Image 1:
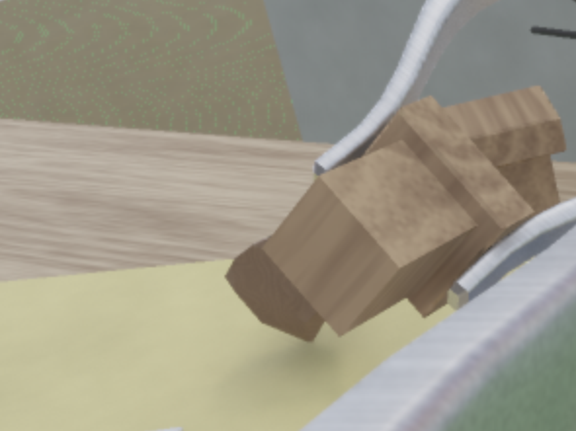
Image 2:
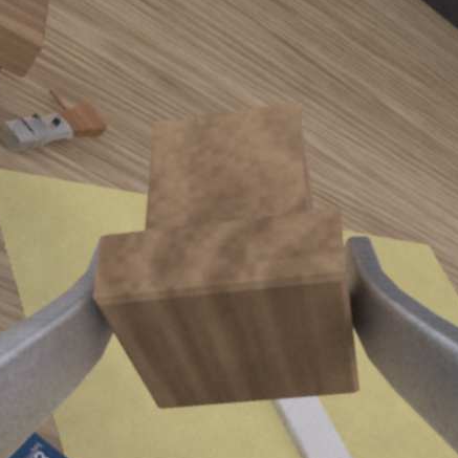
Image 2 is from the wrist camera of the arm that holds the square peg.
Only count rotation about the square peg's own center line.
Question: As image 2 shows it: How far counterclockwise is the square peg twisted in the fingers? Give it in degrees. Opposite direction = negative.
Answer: 10

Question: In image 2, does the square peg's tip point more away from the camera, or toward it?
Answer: Away
